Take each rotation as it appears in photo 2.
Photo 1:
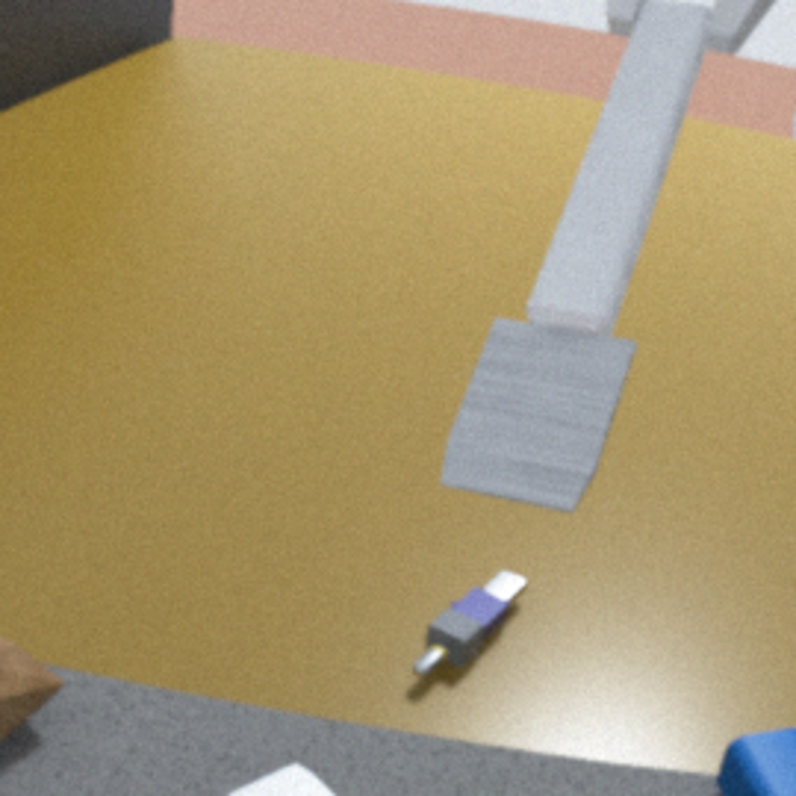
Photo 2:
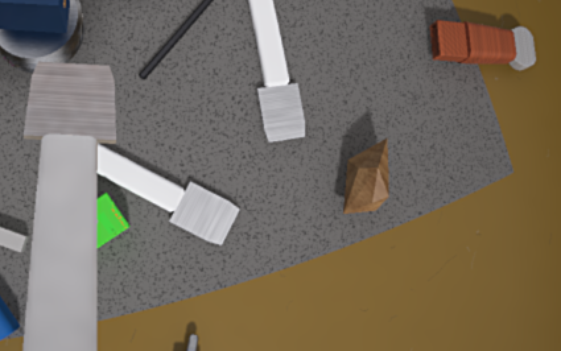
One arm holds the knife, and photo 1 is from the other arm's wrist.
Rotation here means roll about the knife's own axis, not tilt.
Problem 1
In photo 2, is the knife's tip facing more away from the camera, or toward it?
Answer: away
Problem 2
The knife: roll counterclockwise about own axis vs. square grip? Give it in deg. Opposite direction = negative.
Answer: -5
